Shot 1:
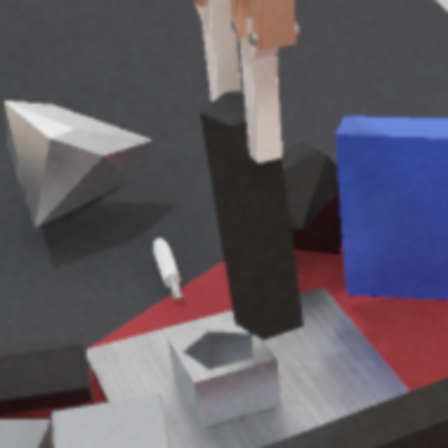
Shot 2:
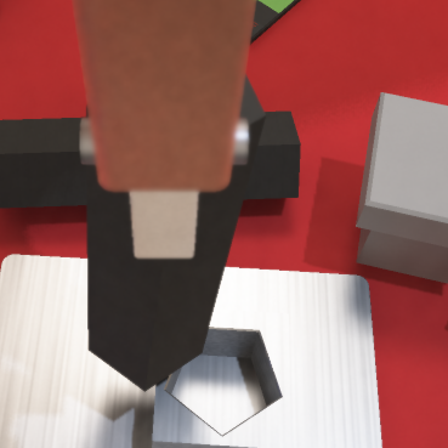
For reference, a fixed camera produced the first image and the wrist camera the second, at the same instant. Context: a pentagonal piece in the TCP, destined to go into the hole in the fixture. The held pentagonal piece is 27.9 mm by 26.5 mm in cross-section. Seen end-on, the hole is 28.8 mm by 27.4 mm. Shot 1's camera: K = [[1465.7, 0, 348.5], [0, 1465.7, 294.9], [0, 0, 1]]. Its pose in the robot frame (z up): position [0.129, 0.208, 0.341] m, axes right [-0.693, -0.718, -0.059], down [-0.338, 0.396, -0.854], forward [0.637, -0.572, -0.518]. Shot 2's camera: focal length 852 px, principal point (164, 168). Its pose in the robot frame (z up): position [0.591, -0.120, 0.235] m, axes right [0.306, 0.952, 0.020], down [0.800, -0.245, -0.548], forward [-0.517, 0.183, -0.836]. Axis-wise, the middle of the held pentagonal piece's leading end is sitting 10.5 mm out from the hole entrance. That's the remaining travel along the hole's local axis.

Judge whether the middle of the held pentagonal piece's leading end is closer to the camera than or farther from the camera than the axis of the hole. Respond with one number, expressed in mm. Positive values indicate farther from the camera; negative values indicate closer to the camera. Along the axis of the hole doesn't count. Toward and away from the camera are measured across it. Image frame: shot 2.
4.0
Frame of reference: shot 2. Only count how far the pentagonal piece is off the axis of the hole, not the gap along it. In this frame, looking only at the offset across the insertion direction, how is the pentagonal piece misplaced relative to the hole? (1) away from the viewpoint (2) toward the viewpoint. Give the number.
1
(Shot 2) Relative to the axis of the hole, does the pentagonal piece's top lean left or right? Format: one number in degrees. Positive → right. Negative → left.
3
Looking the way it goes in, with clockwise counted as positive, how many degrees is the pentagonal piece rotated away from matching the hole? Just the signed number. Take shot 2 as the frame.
-3
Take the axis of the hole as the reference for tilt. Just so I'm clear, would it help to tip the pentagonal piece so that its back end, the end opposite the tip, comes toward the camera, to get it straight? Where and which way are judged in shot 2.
Yes
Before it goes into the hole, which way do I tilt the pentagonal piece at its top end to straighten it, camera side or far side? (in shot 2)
Camera side
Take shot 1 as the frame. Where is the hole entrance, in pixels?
(221, 348)
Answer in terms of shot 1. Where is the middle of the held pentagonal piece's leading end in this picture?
(271, 318)
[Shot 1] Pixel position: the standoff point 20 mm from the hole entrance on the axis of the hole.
(216, 305)
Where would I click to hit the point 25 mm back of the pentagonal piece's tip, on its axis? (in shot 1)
(263, 265)
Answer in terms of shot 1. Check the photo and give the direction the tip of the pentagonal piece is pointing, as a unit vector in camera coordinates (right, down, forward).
[0.09, 0.82, 0.56]
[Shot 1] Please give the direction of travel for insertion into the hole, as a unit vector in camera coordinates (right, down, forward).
[0.06, 0.85, 0.52]
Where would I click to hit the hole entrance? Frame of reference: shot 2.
(223, 374)
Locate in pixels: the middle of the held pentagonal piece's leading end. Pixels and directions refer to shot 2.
(145, 334)
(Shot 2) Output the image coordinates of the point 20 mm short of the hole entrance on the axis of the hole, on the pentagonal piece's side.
(230, 344)
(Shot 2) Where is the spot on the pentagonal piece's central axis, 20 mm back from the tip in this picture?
(150, 297)
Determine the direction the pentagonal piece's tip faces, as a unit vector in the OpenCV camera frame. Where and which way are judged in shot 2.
[-0.07, 0.57, 0.82]
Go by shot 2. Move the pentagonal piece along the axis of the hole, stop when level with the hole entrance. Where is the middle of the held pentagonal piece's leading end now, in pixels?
(145, 350)
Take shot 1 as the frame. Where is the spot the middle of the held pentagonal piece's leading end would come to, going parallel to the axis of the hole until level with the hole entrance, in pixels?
(273, 341)
